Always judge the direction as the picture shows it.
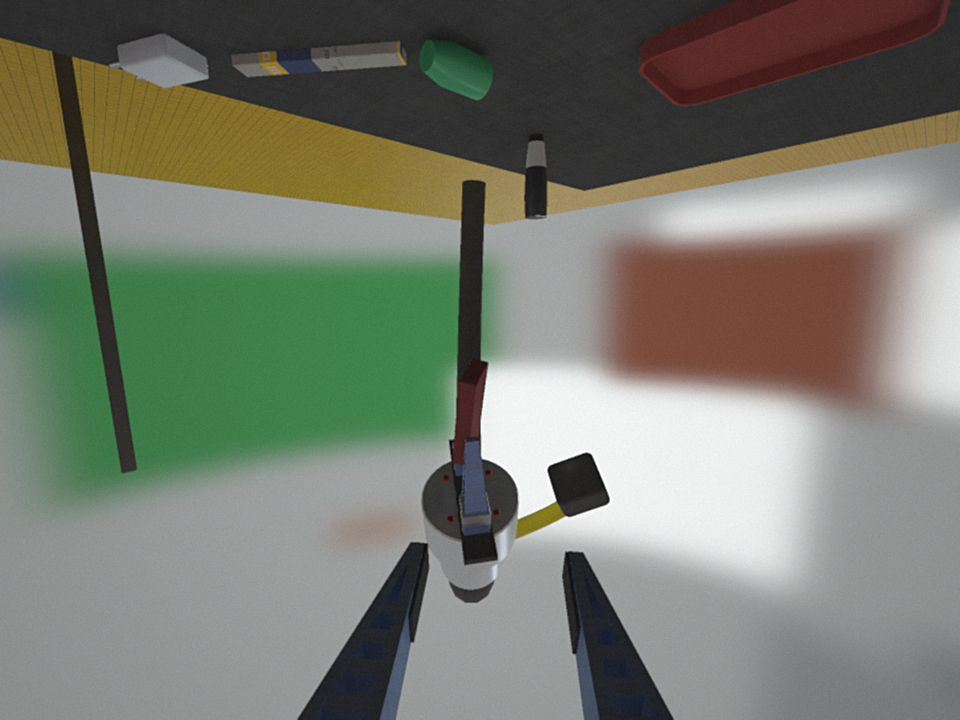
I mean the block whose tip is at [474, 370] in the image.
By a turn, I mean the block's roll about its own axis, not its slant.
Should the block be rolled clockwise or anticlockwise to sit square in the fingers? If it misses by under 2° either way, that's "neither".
anticlockwise
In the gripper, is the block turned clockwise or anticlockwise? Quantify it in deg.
26° clockwise
